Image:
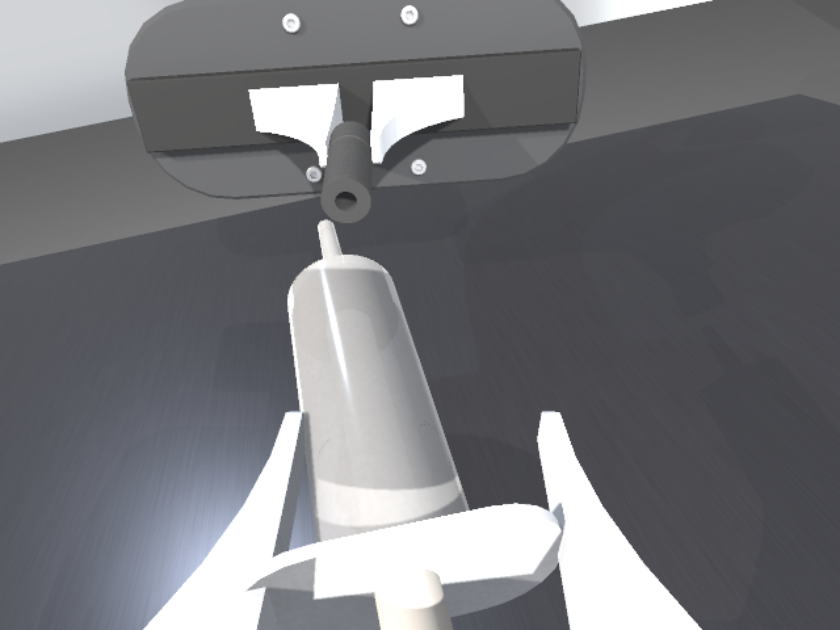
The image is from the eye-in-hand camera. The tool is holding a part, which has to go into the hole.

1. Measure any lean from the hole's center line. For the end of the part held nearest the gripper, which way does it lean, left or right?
right

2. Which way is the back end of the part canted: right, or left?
It's canted right.

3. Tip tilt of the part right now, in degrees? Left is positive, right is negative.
+11°

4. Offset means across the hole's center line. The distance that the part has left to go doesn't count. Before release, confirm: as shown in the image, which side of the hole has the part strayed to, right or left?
Left
